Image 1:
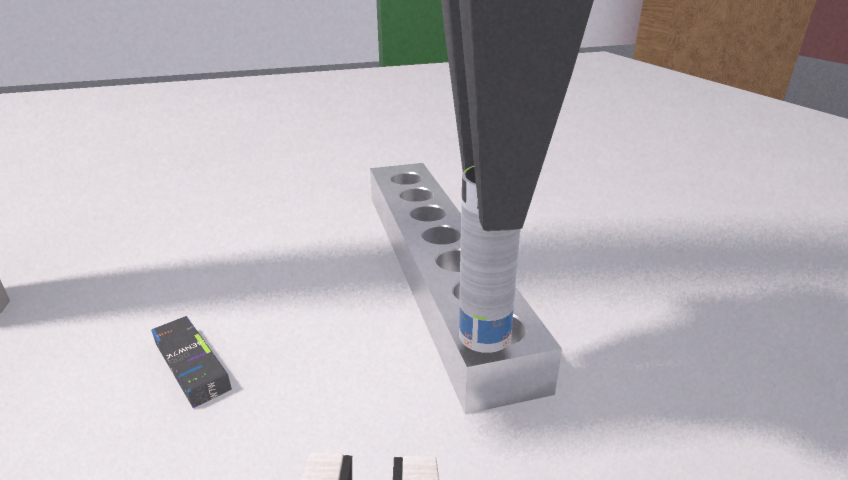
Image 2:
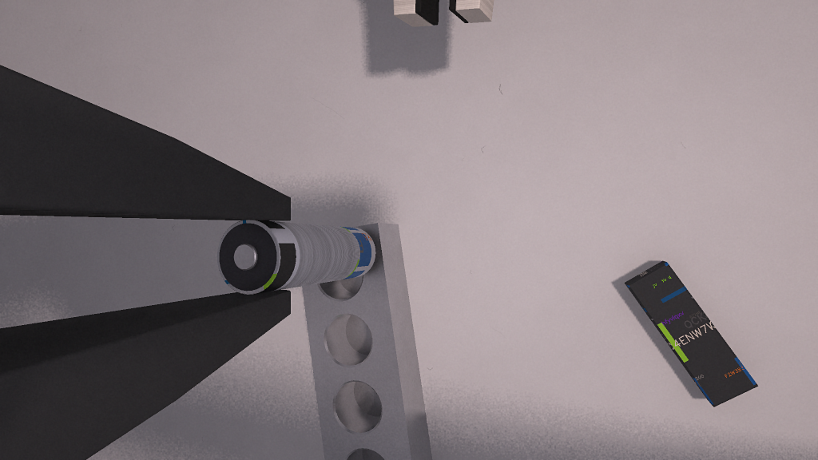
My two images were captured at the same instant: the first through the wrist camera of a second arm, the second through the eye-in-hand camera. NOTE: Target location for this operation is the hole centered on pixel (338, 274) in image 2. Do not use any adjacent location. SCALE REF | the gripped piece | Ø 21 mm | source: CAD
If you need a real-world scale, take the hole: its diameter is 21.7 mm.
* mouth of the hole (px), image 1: (499, 327)
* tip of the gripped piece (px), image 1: (484, 335)
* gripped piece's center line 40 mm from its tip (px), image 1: (489, 250)
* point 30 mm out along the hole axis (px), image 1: (504, 267)
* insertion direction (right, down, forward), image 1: [0.01, 0.87, 0.49]
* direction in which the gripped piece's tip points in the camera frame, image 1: [0.02, 0.86, 0.50]
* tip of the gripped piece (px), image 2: (352, 252)
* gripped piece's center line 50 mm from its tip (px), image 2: (286, 255)
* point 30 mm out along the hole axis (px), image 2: (302, 280)
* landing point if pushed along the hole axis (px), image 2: (357, 252)
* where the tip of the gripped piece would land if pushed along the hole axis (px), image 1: (484, 343)
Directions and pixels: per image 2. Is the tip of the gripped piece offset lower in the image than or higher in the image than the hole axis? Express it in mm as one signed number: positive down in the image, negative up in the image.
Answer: -8.6
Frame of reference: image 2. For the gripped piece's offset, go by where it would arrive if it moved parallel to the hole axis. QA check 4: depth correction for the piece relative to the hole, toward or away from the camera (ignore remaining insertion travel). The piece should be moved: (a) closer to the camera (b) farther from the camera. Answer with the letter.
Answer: b
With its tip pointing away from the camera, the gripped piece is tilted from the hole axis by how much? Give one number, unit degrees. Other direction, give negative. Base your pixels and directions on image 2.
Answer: 1
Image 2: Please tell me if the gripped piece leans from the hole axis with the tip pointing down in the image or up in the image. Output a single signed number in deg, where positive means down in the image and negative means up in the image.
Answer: 1
